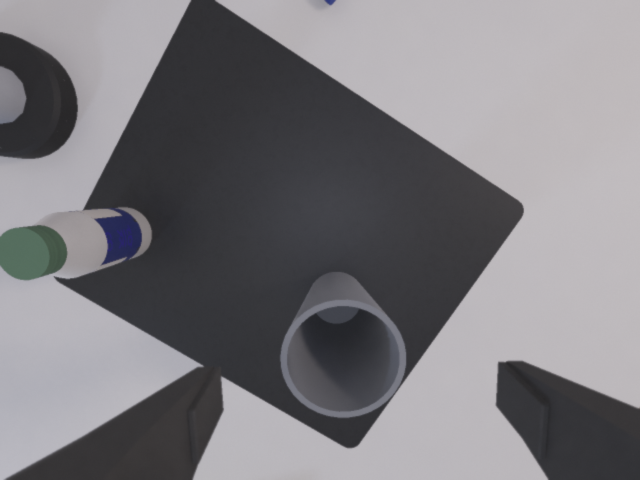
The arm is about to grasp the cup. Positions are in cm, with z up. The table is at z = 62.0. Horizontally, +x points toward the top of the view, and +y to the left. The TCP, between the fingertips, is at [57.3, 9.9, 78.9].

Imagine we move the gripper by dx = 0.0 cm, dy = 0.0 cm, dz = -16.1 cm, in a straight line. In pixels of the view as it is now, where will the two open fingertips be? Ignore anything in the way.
[281, 274] and [396, 272]

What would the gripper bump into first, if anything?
The cup
